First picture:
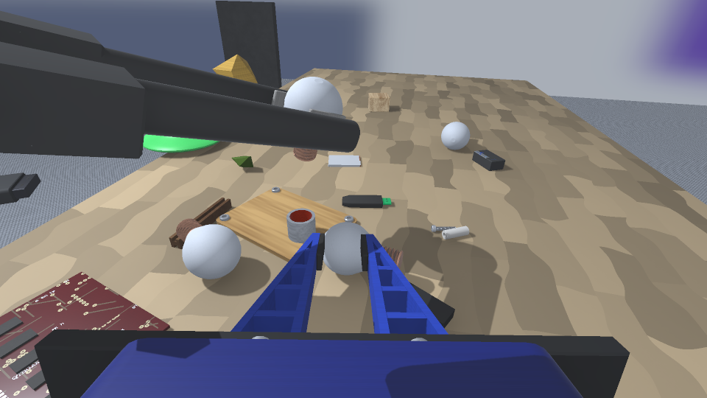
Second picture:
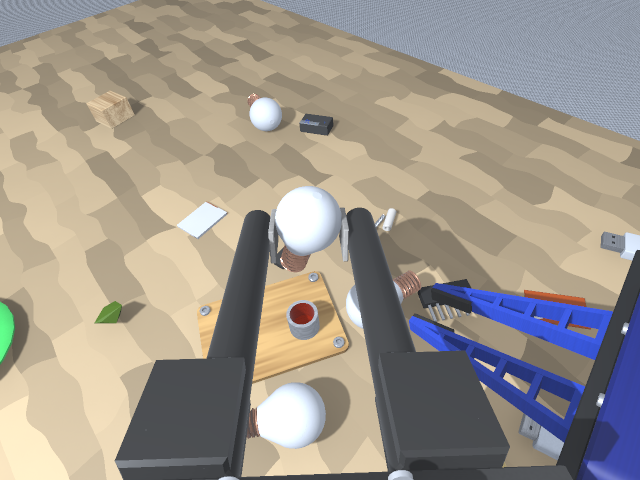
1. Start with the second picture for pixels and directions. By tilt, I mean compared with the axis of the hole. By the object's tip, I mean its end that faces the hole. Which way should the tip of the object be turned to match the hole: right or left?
Right

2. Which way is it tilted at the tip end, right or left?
left

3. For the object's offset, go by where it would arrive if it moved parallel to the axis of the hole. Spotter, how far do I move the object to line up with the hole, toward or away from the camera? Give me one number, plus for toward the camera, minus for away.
+5.2 mm

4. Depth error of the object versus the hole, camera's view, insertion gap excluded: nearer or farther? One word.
farther

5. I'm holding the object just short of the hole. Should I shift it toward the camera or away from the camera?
I should shift it toward the camera.

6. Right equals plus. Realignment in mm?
-1.0 mm
